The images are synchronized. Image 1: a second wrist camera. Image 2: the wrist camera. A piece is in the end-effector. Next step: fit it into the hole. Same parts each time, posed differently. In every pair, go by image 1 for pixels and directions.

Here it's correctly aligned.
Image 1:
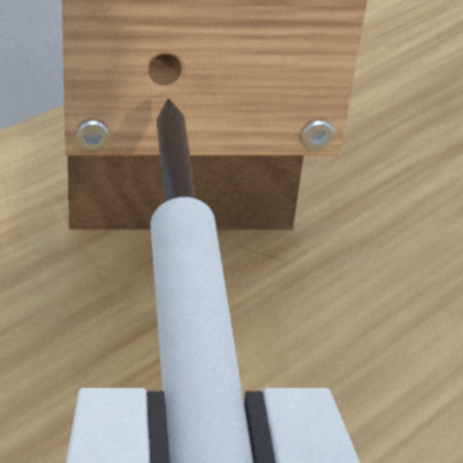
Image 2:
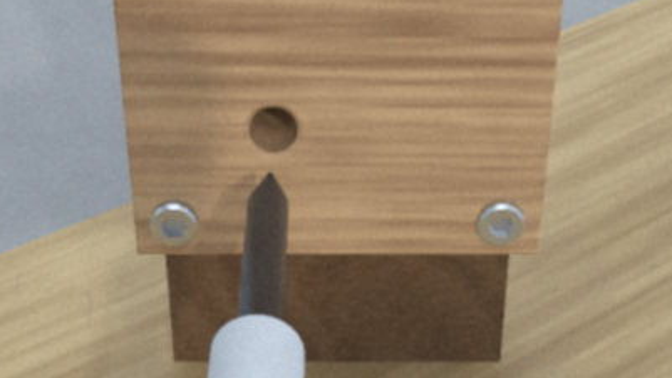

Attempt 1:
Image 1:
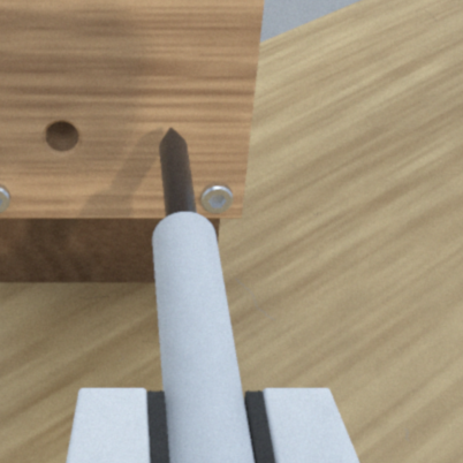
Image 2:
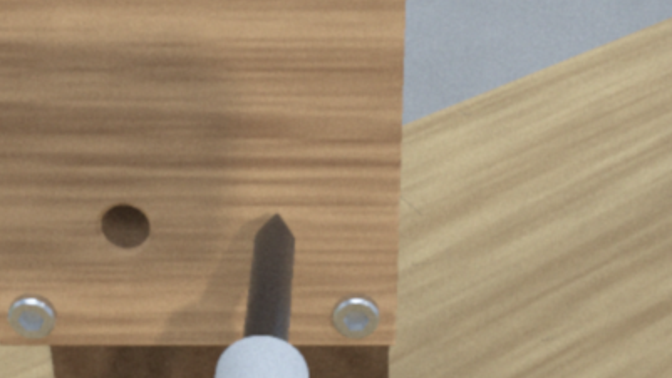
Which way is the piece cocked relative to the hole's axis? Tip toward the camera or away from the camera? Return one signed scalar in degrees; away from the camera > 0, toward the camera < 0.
3
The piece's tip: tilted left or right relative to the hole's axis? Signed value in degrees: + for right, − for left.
0
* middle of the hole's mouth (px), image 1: (62,138)

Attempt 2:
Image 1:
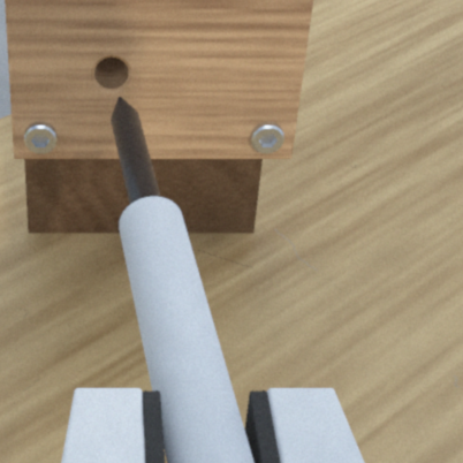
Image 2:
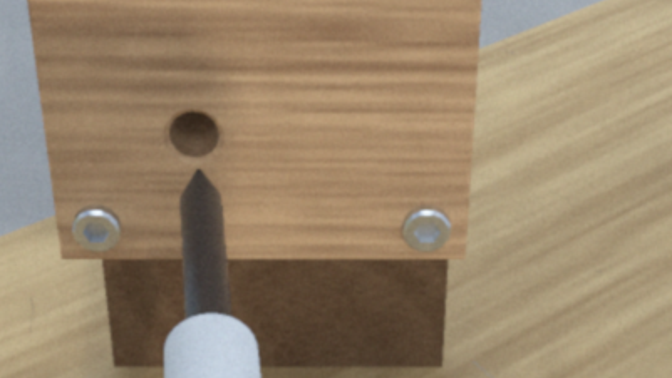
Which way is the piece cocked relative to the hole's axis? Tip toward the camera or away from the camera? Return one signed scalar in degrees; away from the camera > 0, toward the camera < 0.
-1
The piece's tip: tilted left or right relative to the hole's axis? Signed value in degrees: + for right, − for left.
-6
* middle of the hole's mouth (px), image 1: (111,74)

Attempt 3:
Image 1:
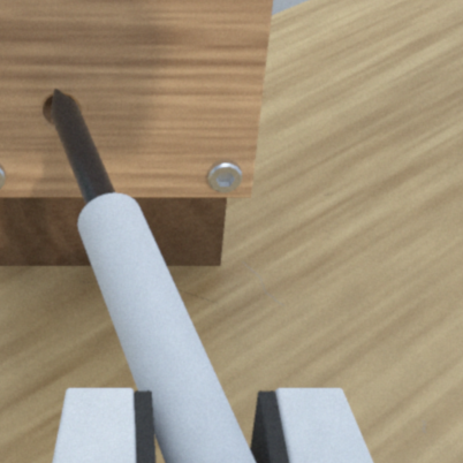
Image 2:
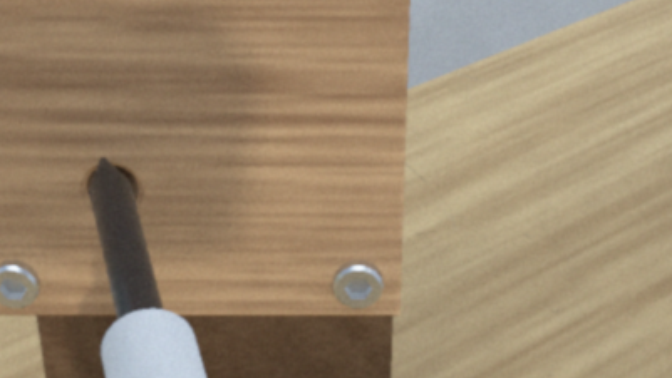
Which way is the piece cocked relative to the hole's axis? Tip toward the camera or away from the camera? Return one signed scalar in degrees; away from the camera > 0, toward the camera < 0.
-1
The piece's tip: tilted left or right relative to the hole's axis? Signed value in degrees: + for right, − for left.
-14
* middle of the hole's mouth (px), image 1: (60,112)
